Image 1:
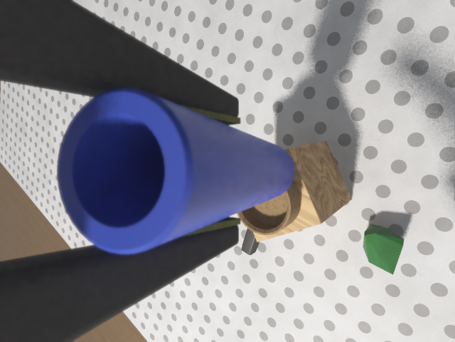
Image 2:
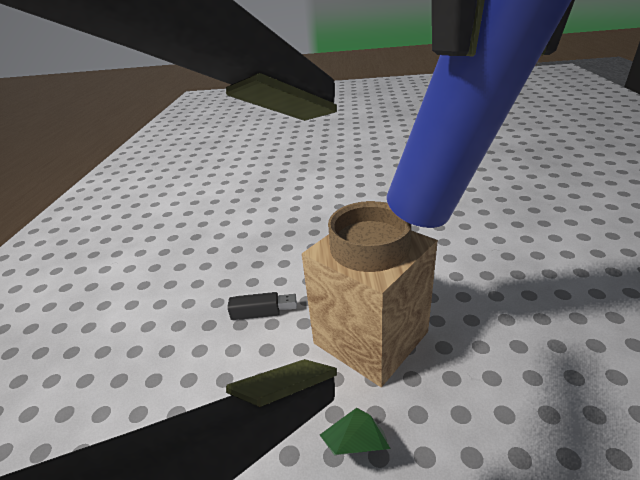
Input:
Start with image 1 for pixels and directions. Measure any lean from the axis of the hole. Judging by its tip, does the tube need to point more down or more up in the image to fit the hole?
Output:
up
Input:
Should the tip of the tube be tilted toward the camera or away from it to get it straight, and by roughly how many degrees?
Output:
Toward the camera, 18°
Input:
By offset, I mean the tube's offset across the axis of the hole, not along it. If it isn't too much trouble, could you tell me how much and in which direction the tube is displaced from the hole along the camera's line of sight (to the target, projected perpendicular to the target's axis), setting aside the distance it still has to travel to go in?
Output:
17 mm toward the camera
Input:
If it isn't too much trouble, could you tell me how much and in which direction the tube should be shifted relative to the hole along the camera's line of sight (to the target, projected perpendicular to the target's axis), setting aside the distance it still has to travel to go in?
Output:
17 mm away from the camera
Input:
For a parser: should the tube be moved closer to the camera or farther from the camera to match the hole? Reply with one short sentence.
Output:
It should be moved farther from the camera.
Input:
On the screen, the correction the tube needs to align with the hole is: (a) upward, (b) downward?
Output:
(b) downward
